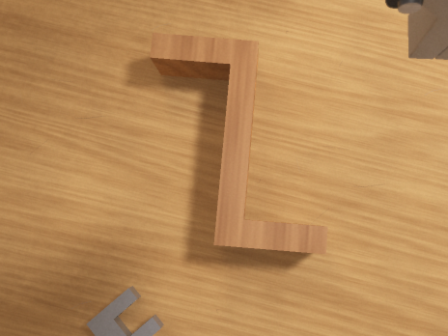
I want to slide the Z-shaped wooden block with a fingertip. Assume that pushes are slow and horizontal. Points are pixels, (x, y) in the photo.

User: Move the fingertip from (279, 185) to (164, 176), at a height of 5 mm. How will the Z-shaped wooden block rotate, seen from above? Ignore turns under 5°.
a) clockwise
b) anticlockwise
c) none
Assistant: a
